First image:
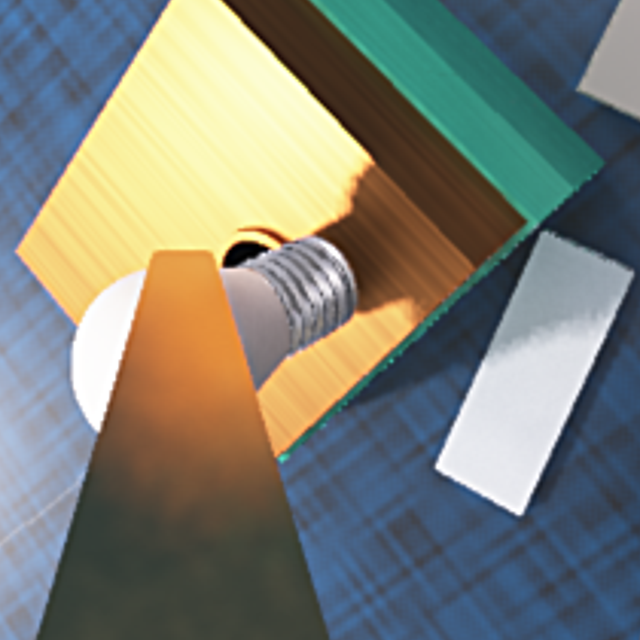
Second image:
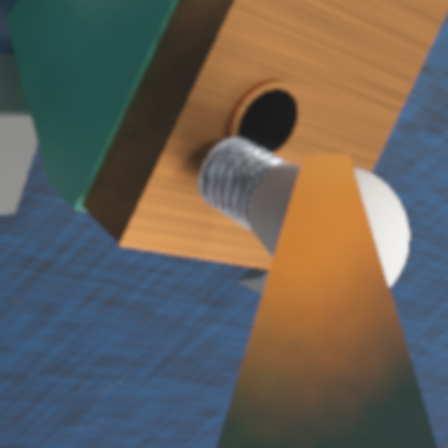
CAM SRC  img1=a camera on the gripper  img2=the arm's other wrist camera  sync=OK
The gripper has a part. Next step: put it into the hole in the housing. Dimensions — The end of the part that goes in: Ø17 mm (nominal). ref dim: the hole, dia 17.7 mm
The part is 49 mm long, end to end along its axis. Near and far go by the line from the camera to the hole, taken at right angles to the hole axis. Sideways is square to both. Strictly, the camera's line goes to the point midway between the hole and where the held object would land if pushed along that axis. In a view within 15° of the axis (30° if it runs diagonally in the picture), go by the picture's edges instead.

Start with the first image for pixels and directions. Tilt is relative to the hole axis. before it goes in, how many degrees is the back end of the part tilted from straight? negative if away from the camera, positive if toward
-5.1°
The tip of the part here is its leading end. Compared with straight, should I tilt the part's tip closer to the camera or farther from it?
Farther from the camera.
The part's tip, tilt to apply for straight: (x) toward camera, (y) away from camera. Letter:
y
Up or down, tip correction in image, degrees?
Up 7.1°
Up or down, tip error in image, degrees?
Down 7.1°
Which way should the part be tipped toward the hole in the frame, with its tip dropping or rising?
rising
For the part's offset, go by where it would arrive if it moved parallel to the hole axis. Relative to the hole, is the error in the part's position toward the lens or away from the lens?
Toward the lens
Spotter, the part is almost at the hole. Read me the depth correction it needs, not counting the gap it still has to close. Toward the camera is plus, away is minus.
-14 mm
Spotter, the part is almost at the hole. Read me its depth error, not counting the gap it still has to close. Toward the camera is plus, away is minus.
+14 mm
